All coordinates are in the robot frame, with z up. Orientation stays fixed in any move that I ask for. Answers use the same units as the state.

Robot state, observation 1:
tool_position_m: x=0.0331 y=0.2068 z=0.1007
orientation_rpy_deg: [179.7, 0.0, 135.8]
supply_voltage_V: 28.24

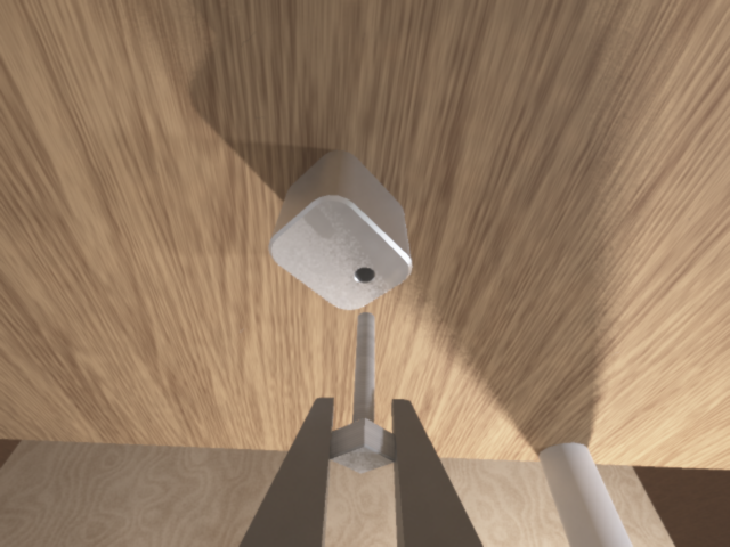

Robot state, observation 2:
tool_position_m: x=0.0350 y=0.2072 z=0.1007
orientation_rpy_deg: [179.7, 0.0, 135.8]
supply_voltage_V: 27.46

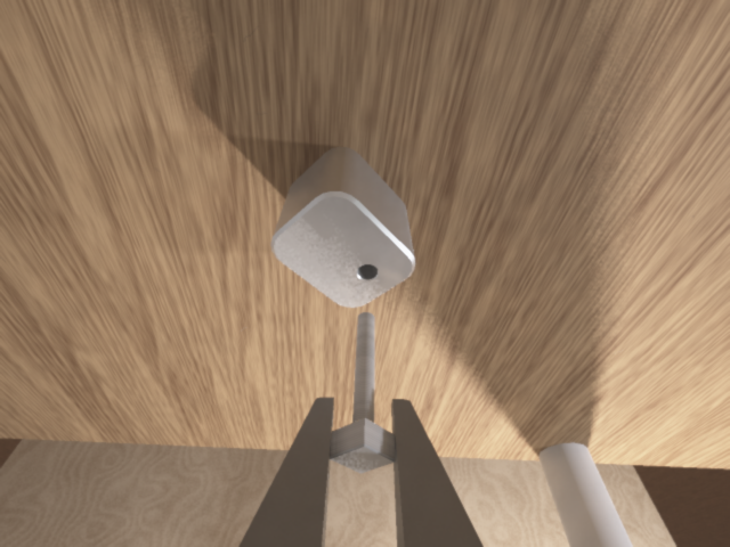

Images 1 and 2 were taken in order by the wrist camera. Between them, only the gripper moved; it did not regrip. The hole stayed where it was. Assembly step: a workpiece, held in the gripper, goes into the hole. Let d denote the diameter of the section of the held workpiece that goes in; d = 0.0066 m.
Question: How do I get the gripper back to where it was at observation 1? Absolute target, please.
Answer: x=0.0331 y=0.2068 z=0.1007

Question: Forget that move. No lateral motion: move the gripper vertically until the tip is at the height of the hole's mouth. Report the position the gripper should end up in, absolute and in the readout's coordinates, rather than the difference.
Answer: x=0.0350 y=0.2072 z=0.0790
